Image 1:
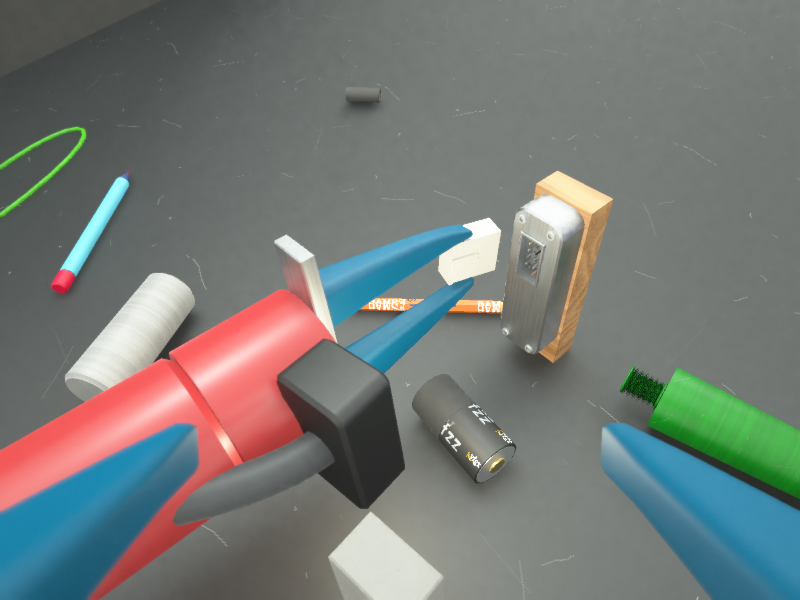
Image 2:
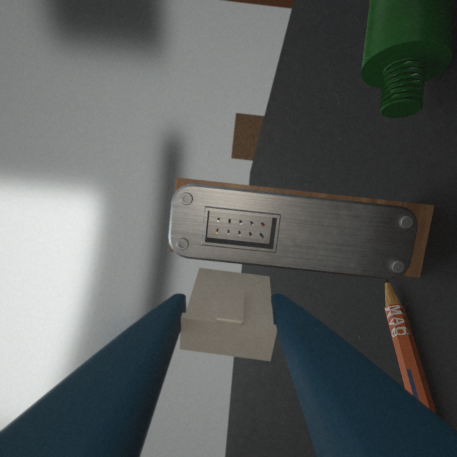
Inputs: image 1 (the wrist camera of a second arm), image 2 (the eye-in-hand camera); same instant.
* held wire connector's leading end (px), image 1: (492, 244)
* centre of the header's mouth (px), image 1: (528, 260)
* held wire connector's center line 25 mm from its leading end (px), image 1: (446, 257)
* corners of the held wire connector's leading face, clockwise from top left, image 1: (489, 217), (501, 230), (495, 269), (484, 256)
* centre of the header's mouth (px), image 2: (240, 230)
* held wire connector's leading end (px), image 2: (232, 284)
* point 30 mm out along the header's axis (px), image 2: (245, 246)
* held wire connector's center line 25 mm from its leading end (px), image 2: (226, 338)
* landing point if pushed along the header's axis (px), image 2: (232, 280)
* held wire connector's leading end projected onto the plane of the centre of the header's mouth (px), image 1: (498, 240)
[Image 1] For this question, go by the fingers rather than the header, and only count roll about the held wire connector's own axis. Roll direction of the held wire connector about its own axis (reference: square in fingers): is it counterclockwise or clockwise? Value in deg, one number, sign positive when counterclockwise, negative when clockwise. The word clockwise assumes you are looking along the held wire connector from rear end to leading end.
-6
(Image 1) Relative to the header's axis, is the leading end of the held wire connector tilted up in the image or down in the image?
down
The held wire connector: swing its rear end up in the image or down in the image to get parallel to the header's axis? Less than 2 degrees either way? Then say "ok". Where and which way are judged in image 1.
down
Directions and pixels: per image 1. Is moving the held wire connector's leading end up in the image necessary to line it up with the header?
no
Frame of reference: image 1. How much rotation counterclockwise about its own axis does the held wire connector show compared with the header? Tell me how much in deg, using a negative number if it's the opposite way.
0
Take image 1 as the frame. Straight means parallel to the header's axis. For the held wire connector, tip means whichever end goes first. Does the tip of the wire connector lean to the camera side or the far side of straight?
It leans to the camera side, by 8°.
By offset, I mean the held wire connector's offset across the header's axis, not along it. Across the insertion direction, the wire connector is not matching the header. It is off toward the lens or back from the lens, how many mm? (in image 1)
Back from the lens, 9.9 mm.
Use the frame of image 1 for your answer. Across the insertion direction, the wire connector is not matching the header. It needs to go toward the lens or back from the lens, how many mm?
Toward the lens, 9.9 mm.
